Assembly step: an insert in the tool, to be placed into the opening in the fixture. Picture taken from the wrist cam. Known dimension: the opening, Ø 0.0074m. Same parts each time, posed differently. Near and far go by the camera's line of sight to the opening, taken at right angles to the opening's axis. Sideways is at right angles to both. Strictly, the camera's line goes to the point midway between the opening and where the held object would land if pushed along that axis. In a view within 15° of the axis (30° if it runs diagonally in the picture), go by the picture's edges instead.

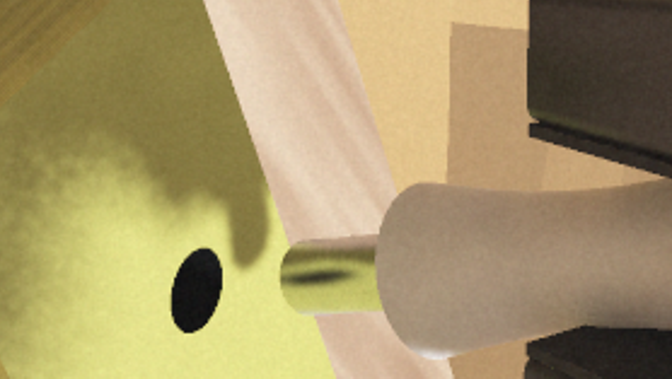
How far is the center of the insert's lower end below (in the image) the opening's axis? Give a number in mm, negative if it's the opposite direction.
-3.2
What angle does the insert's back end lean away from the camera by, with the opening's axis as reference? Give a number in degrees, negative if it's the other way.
-15
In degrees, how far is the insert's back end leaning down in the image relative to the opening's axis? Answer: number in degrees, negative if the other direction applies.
-11
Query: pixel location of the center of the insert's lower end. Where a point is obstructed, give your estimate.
x=304, y=277
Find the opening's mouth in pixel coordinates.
x=197, y=290
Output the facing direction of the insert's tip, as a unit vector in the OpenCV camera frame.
[-0.70, 0.26, 0.67]
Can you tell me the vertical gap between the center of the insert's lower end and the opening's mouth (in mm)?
6.3

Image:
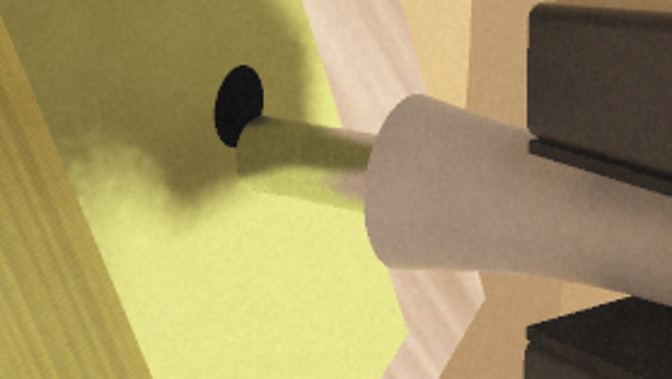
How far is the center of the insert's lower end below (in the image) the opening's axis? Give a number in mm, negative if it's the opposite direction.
3.7
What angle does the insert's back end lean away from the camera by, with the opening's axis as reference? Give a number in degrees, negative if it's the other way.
0
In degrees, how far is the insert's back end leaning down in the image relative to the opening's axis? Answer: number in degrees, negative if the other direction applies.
0
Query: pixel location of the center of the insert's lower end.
x=256, y=152
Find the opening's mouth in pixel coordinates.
x=239, y=106
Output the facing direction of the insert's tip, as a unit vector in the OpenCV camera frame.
[-0.83, -0.02, 0.56]
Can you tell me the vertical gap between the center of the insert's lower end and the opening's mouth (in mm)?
3.7

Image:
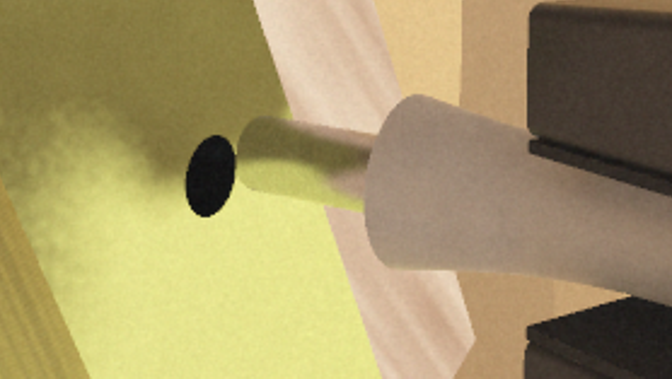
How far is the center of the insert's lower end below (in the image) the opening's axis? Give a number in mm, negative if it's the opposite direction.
-2.8
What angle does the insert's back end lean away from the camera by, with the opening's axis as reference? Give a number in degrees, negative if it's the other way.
1
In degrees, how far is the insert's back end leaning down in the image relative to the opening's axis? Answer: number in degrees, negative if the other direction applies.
0
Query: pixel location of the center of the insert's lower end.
x=256, y=152
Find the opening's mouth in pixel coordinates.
x=211, y=176
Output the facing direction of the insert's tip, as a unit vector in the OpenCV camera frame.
[-0.83, -0.02, 0.56]
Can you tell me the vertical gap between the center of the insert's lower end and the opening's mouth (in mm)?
6.7

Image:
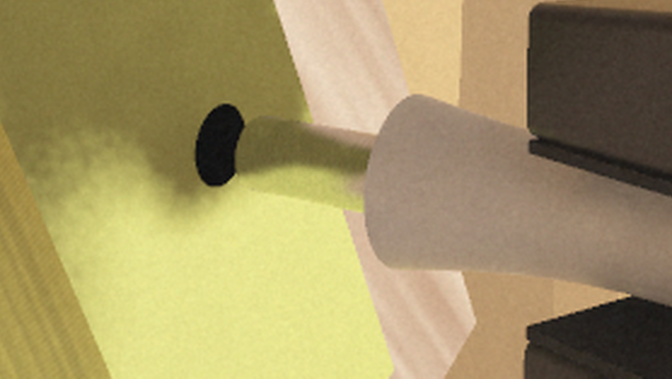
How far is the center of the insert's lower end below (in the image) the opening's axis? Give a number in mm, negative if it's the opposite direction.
0.0
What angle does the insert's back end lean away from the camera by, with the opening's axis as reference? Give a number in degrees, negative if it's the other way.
0
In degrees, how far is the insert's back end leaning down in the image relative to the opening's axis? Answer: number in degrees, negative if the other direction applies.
0
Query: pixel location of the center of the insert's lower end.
x=256, y=152
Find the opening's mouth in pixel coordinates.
x=220, y=145
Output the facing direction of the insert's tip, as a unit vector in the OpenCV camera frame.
[-0.83, -0.02, 0.56]
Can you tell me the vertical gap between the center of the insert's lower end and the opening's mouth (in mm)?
4.0

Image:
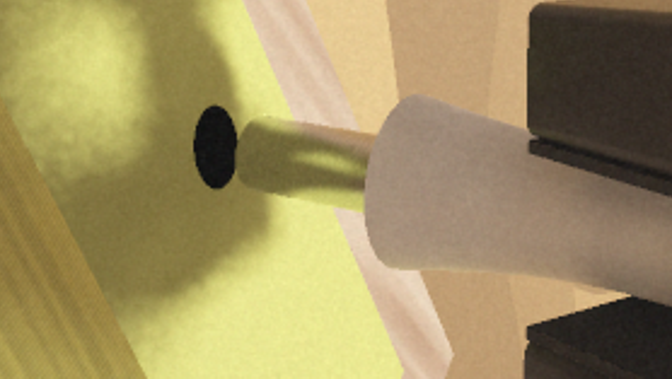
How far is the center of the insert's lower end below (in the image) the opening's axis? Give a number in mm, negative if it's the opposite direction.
0.6
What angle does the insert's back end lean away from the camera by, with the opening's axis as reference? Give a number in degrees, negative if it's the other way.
-5
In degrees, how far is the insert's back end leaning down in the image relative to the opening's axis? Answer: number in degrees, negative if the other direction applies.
11
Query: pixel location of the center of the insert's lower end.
x=256, y=152
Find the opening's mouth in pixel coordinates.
x=216, y=147
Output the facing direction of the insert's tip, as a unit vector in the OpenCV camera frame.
[-0.83, -0.02, 0.56]
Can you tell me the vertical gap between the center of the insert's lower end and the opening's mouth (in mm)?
4.8

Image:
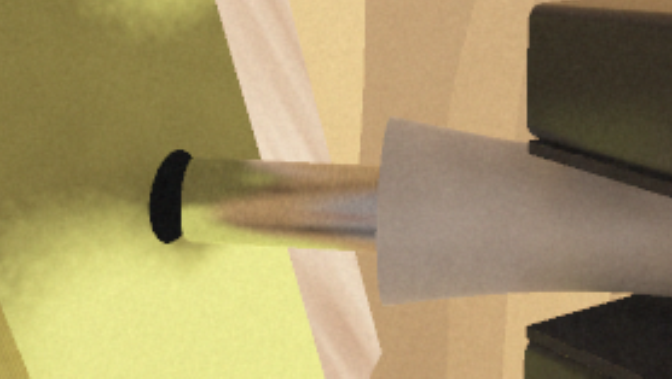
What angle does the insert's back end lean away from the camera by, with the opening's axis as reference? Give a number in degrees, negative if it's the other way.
16
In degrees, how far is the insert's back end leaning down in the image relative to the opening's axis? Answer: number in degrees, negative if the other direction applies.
-6
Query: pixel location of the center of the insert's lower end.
x=190, y=198
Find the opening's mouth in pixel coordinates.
x=174, y=196
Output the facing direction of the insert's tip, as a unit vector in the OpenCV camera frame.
[-0.99, -0.01, 0.17]
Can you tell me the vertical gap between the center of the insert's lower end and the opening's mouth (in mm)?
2.6

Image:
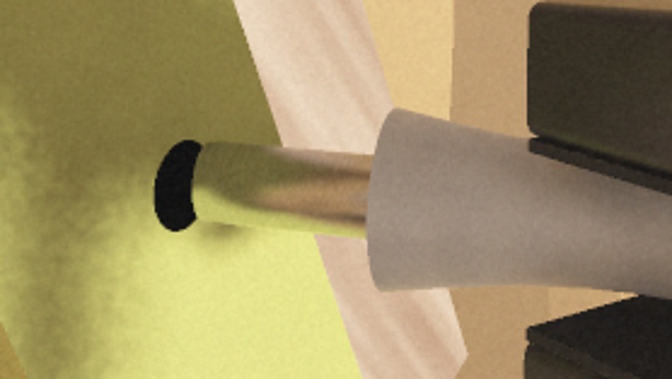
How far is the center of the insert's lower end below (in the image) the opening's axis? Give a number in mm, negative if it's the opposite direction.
-0.8
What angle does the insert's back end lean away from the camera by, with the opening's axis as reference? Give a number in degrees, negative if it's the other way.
15
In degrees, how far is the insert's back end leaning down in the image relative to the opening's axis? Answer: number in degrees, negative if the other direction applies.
-6
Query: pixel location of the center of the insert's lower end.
x=206, y=180
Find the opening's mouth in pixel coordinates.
x=182, y=185
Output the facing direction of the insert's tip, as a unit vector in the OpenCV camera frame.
[-0.95, -0.01, 0.30]
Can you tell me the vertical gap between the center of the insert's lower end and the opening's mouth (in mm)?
1.4

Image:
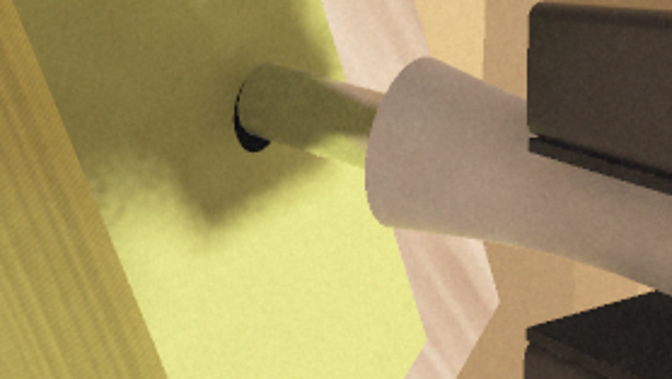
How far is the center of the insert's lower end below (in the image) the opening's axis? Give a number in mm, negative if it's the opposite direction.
-1.1
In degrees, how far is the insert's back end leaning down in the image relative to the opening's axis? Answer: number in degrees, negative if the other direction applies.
6
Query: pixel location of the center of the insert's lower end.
x=259, y=97
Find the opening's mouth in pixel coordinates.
x=259, y=110
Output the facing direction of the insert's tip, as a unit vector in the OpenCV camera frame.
[-0.82, -0.12, 0.56]
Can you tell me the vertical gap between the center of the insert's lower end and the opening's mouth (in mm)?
1.0
